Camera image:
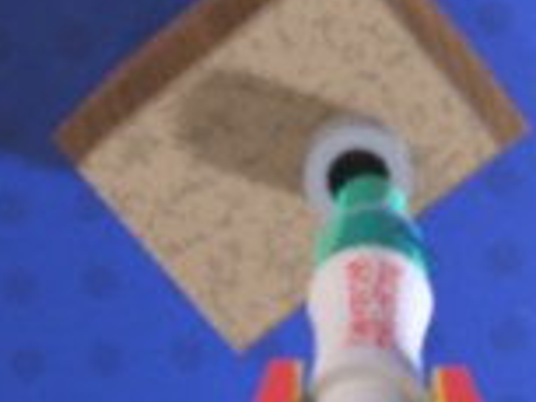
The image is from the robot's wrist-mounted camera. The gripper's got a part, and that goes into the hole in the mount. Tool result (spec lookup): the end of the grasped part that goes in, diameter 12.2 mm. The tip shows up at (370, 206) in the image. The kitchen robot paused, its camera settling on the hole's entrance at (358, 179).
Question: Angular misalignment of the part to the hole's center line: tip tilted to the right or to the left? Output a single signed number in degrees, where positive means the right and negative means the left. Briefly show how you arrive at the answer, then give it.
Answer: Tip at (370, 206)
50 mm back along its center line: (368, 342)
If it were straight, that would be at (380, 301)
The difference has a component of 11.9 px to the left
At about 6.99 px/mm, that's 11.9 / 6.99 = 1.7 mm
Its tail end leans asin(1.7 / 50) = 2° that way, so its tip points to the right
So: 2

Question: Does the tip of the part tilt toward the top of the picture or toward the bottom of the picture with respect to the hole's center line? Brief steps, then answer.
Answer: Tip at (370, 206)
50 mm back along its center line: (368, 342)
If it were straight, that would be at (380, 301)
The difference has a component of 42.5 px toward the bottom of the picture
At about 6.65 px/mm, that's 42.5 / 6.65 = 6.4 mm
Its tail end leans asin(6.4 / 50) = 7° that way, so its tip points toward the top of the picture
So: up

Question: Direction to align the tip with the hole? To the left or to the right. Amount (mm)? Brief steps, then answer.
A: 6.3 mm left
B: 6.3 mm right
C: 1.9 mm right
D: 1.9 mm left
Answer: Tip at (370, 206), hole at (358, 179)
Gap along the axis ≈ 19.4 mm
Pushed straight in, it lands at (368, 179)
Its miss has a component of 9.8 px to the right
Scale that way ≈ 5.16 px/mm
Offset = 9.8 / 5.16 = 1.9 mm
So: D
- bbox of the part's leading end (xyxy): [338, 176, 403, 236]
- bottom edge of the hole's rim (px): (358, 211)
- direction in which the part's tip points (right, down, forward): [0.04, -0.29, 0.95]
